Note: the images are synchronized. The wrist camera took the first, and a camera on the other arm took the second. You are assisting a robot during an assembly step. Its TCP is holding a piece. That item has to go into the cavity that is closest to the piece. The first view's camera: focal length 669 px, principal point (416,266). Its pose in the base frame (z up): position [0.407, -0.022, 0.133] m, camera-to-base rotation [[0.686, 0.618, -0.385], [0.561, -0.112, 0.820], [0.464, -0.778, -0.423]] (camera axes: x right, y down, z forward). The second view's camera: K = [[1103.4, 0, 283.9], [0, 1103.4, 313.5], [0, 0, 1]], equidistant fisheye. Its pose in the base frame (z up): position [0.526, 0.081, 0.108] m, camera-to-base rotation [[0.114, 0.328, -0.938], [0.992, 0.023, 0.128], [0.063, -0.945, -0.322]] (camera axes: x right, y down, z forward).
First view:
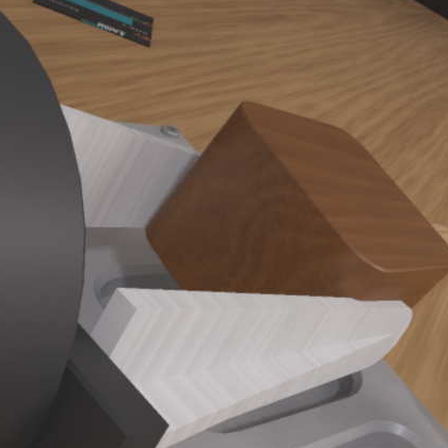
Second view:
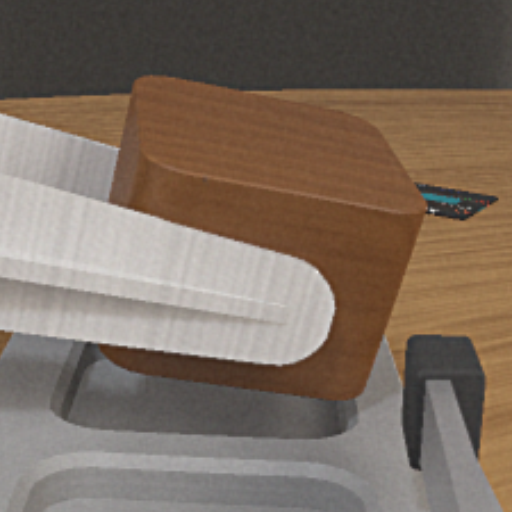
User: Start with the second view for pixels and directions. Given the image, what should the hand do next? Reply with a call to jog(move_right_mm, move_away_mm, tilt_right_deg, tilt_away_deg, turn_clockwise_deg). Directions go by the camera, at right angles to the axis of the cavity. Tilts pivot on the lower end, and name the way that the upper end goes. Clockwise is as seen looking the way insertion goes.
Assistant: jog(-3.0, 0.0, -11, 9, 9)
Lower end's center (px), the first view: (262,295)
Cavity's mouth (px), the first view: (236,331)
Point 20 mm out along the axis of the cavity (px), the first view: (264,272)
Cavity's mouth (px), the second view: (206,373)
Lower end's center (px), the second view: (224,317)
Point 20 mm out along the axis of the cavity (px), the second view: (210,279)
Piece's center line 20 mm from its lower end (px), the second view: (248,228)
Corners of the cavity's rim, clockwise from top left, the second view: (90,322), (331,333), (353,437), (51,422)
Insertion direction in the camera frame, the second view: [-0.06, 0.94, 0.32]
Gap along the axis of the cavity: 0.0122 m
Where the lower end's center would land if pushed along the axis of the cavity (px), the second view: (221,374)
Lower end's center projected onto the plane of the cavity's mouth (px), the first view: (245,330)

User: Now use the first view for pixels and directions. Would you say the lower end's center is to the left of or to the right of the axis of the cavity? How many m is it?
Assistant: Right, 0.0020 m

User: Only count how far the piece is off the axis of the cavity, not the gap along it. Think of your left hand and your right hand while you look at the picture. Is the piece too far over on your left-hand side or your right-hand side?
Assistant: It's too far over on the right-hand side.

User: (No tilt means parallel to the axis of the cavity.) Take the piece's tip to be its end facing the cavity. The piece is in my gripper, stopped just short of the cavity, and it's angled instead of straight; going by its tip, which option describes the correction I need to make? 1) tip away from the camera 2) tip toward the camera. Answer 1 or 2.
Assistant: 1

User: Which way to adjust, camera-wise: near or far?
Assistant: Near.

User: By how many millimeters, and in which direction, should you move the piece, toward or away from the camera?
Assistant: 2.2 mm toward the camera

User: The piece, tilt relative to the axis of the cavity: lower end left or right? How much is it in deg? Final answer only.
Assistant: Left, 14°
